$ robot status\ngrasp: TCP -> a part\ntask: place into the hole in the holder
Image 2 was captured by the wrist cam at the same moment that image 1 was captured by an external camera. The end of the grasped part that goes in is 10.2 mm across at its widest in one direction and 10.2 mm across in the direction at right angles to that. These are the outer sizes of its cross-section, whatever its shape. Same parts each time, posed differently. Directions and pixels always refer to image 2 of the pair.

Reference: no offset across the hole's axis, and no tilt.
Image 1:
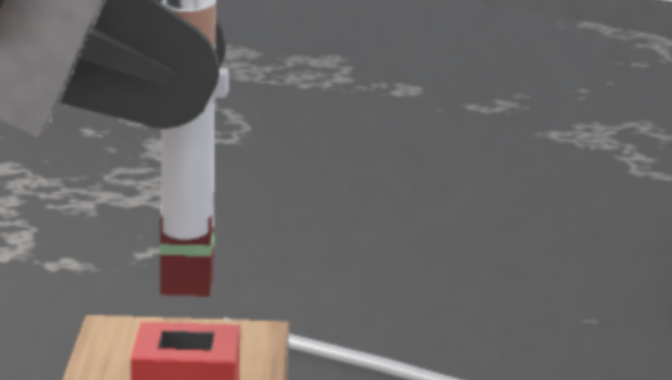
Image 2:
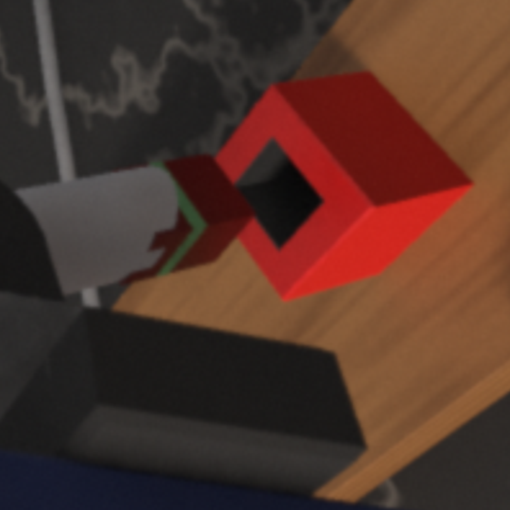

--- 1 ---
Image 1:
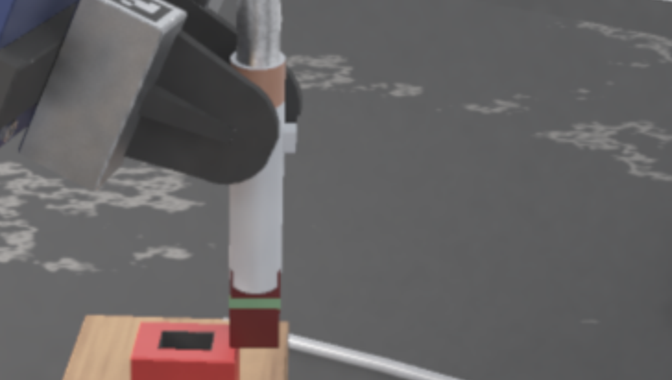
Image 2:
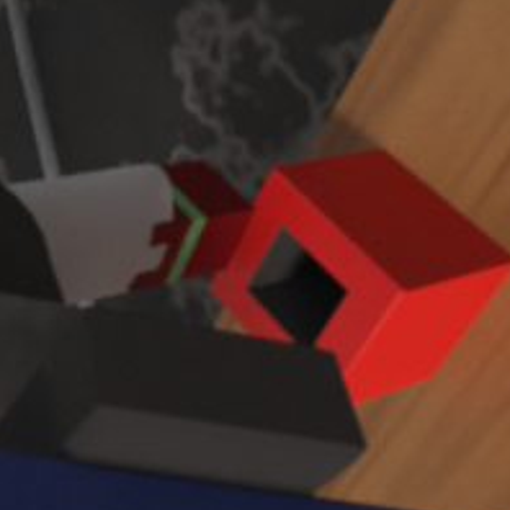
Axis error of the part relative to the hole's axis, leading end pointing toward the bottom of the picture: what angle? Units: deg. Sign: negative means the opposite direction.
+0.1
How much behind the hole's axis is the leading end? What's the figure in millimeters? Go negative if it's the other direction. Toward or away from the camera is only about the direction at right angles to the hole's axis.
+8
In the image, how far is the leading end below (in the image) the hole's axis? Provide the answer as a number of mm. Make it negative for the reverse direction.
-11
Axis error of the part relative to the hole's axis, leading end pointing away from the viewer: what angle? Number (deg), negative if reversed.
+0.6

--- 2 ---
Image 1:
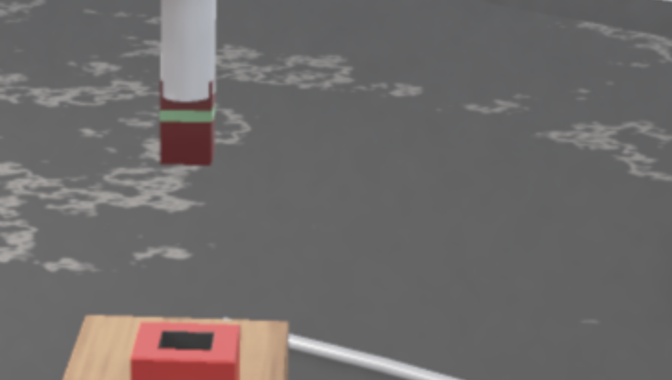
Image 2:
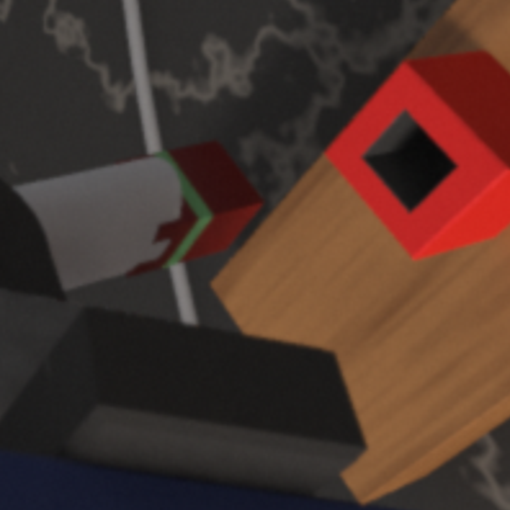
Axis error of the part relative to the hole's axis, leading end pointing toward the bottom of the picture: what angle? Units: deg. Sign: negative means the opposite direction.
-1.7
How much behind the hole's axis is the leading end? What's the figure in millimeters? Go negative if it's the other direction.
-1
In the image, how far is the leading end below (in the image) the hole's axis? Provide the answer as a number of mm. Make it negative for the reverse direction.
-1
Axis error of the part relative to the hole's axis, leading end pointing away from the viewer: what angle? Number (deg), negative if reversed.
-2.8

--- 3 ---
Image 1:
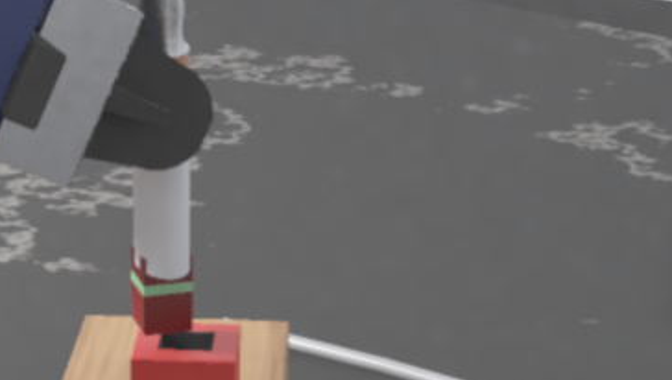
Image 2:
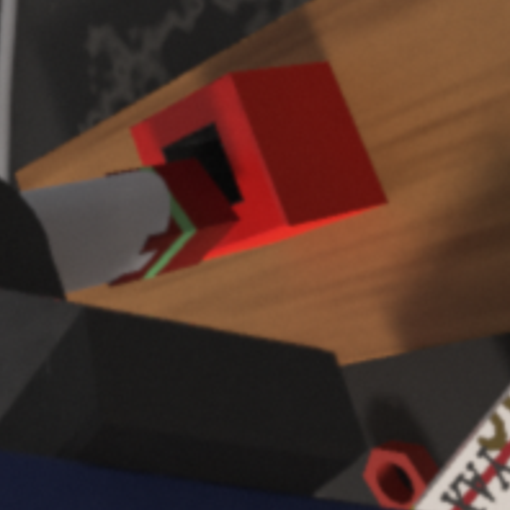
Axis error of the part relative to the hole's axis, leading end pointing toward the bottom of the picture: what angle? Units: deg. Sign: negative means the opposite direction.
+0.1
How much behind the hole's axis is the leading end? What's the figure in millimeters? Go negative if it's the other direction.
-1
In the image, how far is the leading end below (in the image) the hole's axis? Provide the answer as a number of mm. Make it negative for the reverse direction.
+5
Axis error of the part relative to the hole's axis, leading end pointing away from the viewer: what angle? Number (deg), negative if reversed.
+2.2

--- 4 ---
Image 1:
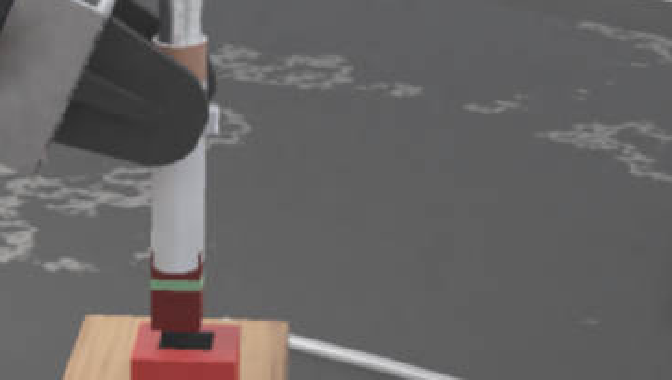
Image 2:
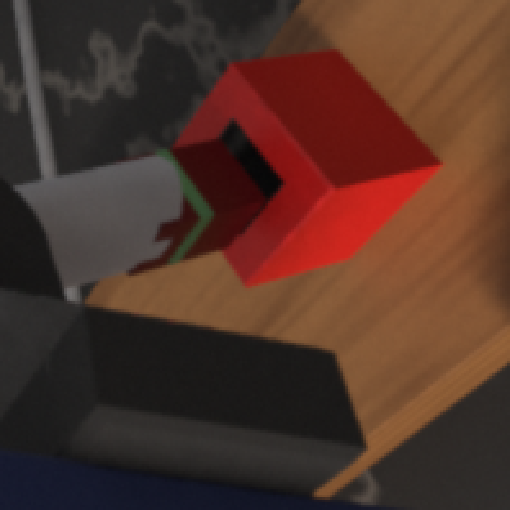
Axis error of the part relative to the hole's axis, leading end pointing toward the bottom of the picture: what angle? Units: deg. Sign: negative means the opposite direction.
-1.4
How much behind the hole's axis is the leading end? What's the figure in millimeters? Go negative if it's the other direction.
-1
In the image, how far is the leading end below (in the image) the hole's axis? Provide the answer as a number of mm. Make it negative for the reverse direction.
+2
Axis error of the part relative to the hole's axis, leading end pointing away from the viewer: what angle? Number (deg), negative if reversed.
-2.5
